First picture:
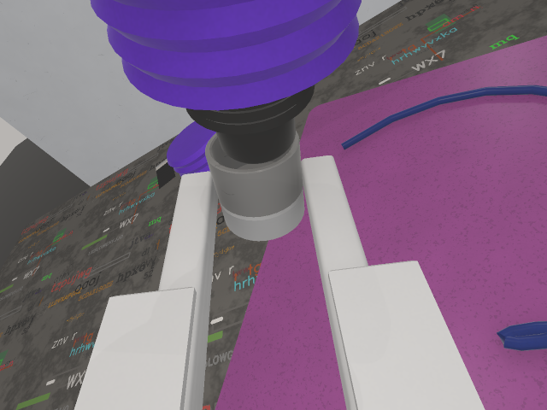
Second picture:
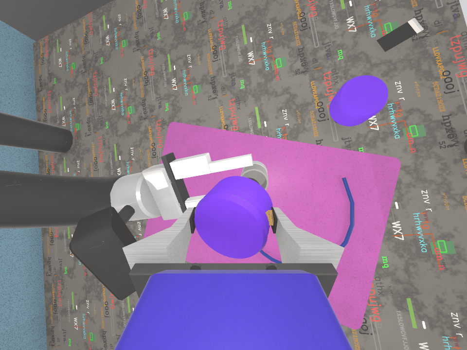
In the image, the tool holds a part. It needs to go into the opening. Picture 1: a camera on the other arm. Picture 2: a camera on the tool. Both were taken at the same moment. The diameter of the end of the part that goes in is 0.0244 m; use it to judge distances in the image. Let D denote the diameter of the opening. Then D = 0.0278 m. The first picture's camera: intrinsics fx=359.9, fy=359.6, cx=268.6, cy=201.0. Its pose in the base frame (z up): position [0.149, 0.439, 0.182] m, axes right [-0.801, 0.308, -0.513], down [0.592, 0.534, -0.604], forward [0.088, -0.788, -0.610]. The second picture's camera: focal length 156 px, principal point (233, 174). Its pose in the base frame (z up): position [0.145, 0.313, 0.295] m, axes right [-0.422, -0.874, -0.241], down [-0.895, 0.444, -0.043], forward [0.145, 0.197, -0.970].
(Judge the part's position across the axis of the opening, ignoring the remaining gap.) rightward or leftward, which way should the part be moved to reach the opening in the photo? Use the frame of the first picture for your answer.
leftward

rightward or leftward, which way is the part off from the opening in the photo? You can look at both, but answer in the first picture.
rightward

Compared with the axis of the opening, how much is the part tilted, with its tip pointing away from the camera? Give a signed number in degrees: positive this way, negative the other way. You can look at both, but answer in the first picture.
11

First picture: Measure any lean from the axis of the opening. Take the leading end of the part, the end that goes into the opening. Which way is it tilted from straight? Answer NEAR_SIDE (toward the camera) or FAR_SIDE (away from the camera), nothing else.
FAR_SIDE

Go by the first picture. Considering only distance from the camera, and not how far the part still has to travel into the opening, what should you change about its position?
Move it farther from the camera

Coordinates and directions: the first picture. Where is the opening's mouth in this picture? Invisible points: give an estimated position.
(251, 142)

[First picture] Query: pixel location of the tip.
(257, 136)

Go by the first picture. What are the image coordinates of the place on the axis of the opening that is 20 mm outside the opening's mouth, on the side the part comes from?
(241, 86)

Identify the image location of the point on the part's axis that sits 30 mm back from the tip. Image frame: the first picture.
(241, 50)

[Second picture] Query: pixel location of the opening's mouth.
(253, 182)

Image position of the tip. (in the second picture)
(250, 187)

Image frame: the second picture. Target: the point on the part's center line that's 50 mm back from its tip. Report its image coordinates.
(234, 215)

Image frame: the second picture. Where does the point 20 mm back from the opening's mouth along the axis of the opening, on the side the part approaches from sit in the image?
(252, 191)

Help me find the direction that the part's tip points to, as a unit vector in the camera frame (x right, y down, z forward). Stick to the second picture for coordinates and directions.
[0.34, -0.38, 0.86]

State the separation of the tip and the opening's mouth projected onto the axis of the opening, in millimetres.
5 mm

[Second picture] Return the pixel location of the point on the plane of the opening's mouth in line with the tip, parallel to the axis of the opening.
(250, 185)

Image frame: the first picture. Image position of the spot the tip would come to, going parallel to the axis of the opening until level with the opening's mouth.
(259, 148)

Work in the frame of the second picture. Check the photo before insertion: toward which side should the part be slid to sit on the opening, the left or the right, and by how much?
The right, 3 mm

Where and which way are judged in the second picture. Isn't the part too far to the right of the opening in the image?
No
